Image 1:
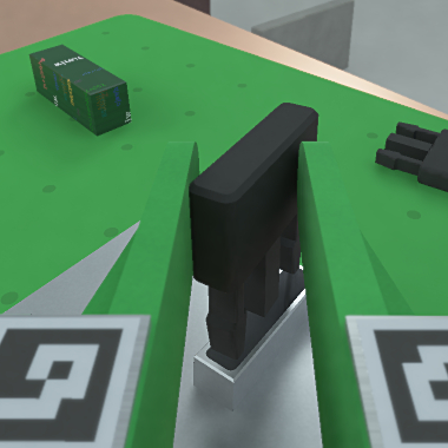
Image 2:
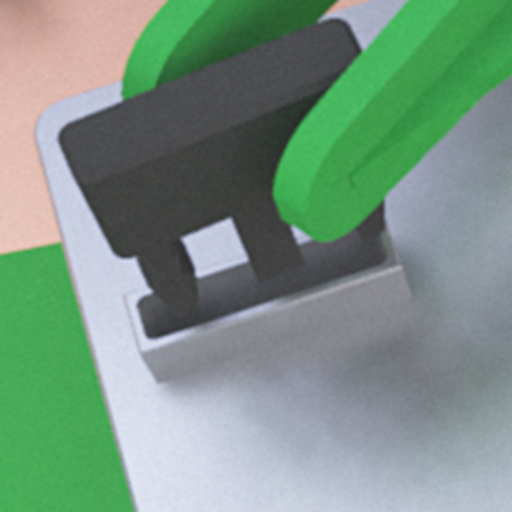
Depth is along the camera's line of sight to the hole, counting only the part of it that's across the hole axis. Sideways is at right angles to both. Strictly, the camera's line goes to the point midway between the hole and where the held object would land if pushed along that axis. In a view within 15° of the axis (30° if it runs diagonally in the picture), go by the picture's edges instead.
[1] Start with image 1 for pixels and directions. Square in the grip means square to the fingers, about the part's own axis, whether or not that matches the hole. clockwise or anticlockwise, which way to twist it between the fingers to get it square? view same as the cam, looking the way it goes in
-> anticlockwise

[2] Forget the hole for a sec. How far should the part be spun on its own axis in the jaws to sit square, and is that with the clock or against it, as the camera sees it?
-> 28 degrees against the clock

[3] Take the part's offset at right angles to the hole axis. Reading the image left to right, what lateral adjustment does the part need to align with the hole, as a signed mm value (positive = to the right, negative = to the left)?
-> +1.4 mm

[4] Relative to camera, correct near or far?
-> Far

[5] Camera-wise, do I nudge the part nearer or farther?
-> farther

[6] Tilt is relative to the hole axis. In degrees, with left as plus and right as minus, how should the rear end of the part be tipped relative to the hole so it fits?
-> -2°

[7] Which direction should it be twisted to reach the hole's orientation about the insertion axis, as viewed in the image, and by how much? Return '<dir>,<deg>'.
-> clockwise,6

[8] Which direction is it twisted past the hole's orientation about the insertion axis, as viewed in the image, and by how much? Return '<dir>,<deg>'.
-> counterclockwise,6
